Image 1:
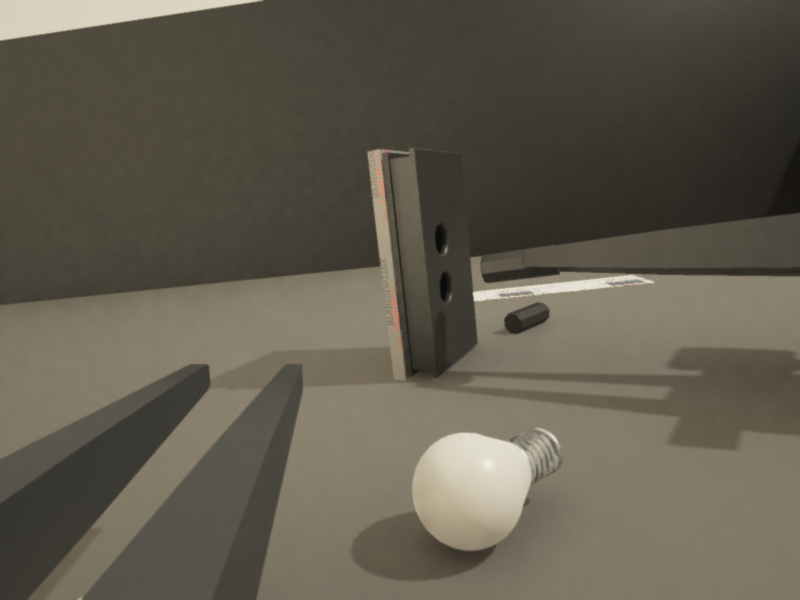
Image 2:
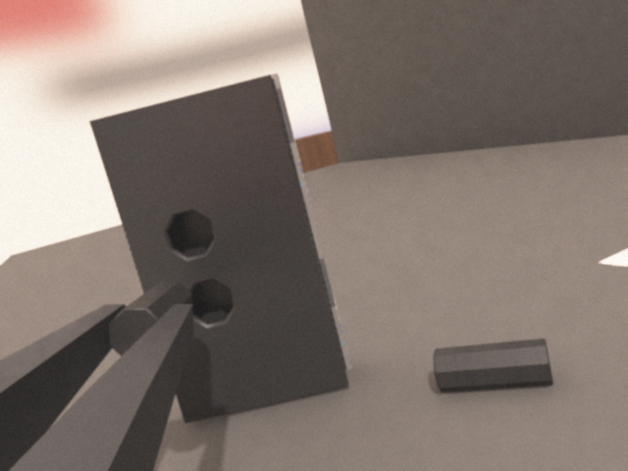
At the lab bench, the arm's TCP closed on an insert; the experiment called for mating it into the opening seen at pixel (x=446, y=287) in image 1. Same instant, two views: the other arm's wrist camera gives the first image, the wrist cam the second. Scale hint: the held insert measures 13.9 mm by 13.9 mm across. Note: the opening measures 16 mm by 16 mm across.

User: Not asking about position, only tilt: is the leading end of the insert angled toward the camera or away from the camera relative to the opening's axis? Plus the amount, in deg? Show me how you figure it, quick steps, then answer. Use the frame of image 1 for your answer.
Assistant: If it were straight, the insert would be seen about 71° from end-on
It's seen about 73° from end-on
Its tail end leans 73 - 71 = 2° away from the camera, so its leading end points toward the camera
Answer: toward, 2°
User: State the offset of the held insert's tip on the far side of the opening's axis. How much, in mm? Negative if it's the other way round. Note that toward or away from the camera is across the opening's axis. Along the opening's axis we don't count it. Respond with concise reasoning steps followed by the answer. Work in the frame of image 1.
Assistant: Image 1: leading end at [484, 269], opening at [446, 287]
Image 2: leading end at [171, 302], opening at [210, 303]
Let g be the gap along the axis, d the offset away from image 1's camera, and s the offset downward in image 1
s ≈ -8.7 mm
In image 1 it looks 19.7 mm out along the axis: 0.92 g + 0.39 d + 0.01 s = 19.7
In image 2 it looks -10.7 mm across the axis (right is positive): 0.81 d + 0.59 s = -10.7
Solving: g = 24.4 mm, d = -6.9 mm
Answer: -6.9
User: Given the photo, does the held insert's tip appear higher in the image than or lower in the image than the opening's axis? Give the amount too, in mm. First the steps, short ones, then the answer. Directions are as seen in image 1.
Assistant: Leading end at [484, 269], opening at [446, 287]
Gap along the axis ≈ 24.3 mm
Pushed straight in, it lands at [440, 271]
Its miss has a component of 16.2 px up in the image
Scale that way ≈ 1.86 px/mm
Offset = 16.2 / 1.86 = 8.7 mm
Answer: higher, 8.7 mm
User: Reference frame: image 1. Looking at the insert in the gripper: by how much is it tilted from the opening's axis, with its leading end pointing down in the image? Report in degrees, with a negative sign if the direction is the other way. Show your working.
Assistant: Leading end at [484, 269]
10 mm back along its center line: [503, 267]
If it were straight, that would be at [503, 268]
The difference has a component of 1.7 px up in the image
At about 2.0 px/mm, that's 1.7 / 2.0 = 0.8 mm
Its tail end leans asin(0.8 / 10) = 5° that way, so its leading end points down in the image
Answer: 5
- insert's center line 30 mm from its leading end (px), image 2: [143, 328]
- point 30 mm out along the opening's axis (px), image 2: [192, 333]
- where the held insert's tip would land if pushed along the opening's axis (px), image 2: [188, 282]
